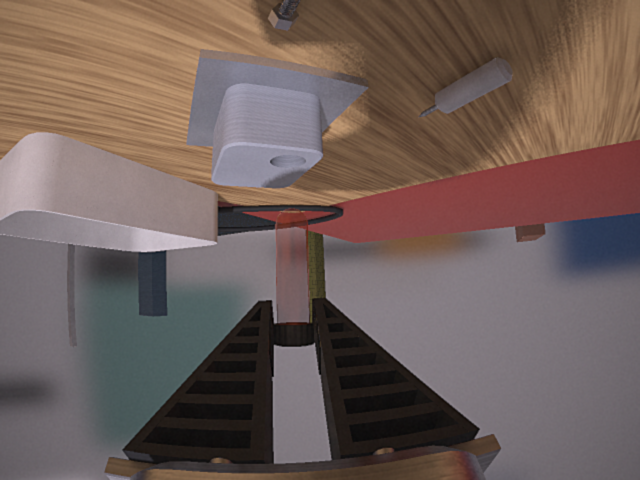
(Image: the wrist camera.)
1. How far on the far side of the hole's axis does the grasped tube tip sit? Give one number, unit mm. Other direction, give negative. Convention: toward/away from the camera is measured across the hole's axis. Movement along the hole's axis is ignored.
+2
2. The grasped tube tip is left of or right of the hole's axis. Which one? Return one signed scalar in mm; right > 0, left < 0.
+1
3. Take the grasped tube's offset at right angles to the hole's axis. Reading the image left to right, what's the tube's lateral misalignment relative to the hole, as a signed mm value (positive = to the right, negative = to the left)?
+1 mm
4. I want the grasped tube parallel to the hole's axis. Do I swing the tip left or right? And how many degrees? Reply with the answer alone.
1° left
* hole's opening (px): (287, 161)
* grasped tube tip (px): (291, 209)
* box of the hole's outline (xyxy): [270, 154, 305, 167]
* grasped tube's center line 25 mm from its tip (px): (292, 267)
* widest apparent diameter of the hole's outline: 36 px
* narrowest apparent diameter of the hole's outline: 13 px
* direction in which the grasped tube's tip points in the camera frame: [-0.03, -0.99, 0.16]
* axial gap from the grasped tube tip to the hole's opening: 21 mm
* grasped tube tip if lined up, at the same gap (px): (289, 208)
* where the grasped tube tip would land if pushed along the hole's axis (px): (290, 162)
